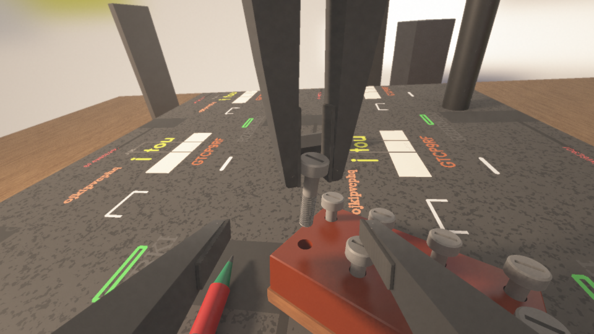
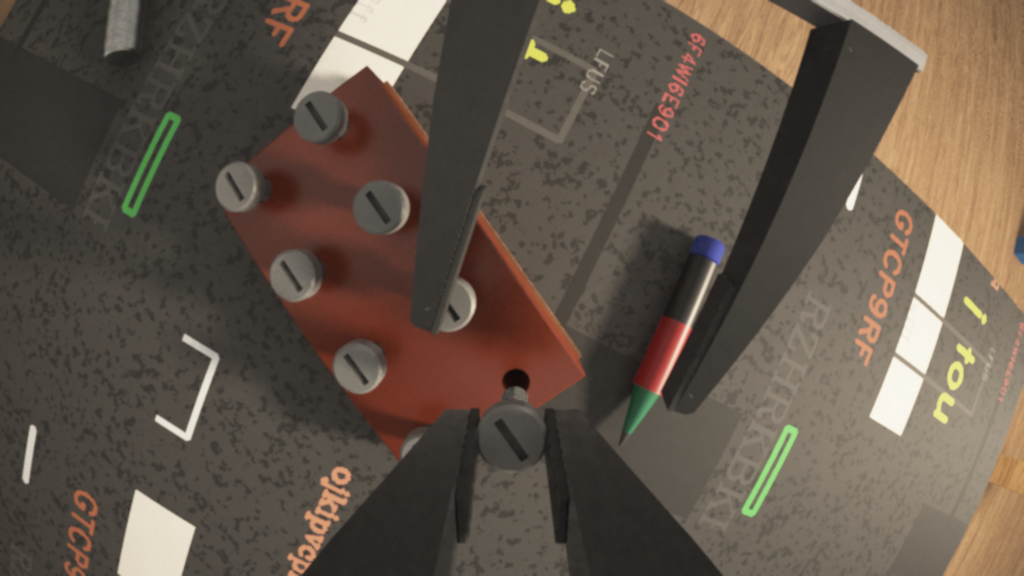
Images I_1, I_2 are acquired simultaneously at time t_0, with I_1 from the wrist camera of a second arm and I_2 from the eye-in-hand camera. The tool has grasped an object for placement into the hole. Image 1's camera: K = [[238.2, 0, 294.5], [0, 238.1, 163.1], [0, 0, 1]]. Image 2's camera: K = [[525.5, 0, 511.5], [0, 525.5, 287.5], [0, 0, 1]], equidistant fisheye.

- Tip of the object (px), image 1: (305, 222)
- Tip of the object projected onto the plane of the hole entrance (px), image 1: (304, 243)
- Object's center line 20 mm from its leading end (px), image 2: (513, 416)
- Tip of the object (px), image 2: (514, 399)
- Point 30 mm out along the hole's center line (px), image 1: (307, 200)
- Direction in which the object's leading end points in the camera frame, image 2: [0.02, 0.01, 1.00]
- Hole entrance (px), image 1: (305, 244)
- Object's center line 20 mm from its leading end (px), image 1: (309, 194)
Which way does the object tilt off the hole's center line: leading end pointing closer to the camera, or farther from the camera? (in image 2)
Farther
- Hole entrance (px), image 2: (516, 382)
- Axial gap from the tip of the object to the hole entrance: 1.48 cm
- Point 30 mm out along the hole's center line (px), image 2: (515, 415)
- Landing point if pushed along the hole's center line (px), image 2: (515, 384)
